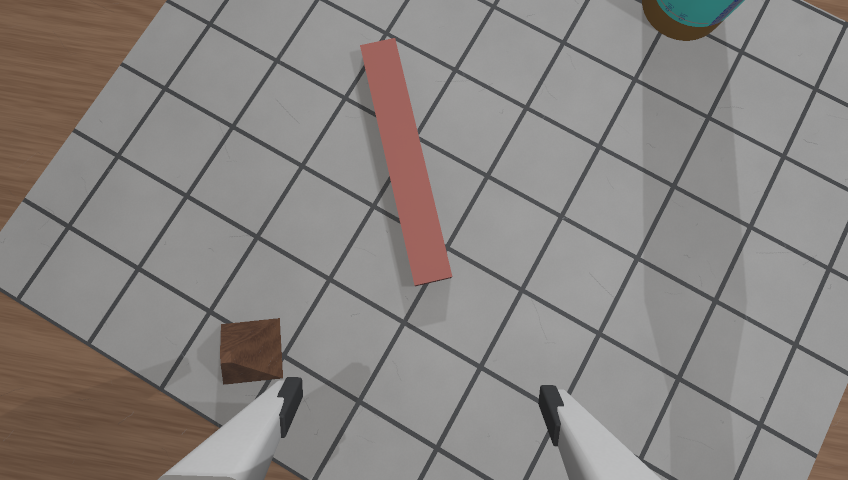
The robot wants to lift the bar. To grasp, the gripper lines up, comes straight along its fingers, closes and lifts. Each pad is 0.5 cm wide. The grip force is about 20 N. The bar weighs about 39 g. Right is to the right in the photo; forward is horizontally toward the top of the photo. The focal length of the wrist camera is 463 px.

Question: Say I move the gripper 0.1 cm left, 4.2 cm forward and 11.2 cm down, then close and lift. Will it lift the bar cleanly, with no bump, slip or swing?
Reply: No.

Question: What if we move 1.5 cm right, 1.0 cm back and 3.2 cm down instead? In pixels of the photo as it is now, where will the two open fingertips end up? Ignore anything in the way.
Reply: [361, 400] and [558, 407]

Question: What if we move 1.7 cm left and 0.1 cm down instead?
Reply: [251, 386] and [485, 393]

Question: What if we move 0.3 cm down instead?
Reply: [305, 385] and [536, 392]

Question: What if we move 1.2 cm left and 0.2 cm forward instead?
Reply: [267, 381] and [503, 389]

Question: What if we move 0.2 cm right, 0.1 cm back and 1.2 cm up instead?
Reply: [299, 396] and [554, 404]

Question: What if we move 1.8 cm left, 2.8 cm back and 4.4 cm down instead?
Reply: [284, 440] and [472, 446]

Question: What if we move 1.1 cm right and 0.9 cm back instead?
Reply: [335, 416] and [573, 424]

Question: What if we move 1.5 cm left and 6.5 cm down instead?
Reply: [307, 364] and [473, 369]
